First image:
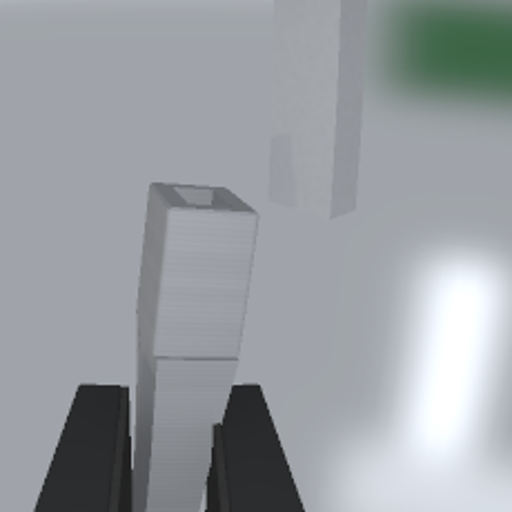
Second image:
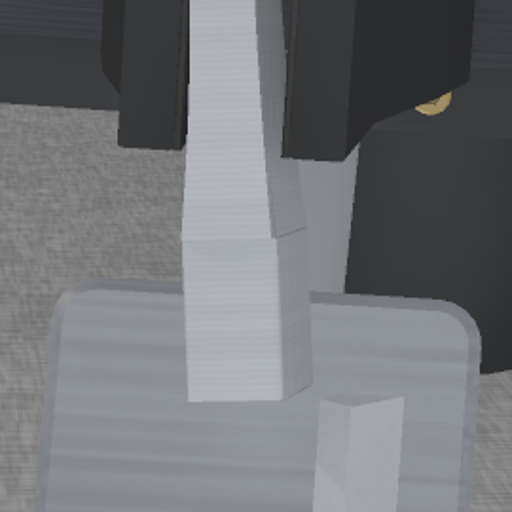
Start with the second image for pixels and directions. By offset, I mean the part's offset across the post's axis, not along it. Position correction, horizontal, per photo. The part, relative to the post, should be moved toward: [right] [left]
Right
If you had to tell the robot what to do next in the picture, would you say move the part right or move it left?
I'd say move it right.
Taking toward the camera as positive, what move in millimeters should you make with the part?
-6 mm
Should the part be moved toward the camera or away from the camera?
away from the camera
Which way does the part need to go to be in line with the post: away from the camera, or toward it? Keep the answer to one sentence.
It needs to go away from the camera.
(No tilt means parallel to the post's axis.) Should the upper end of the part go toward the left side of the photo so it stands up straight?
No
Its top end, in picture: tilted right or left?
left
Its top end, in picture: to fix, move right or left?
right
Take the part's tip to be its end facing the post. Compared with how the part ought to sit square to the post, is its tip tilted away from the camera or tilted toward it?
Toward it
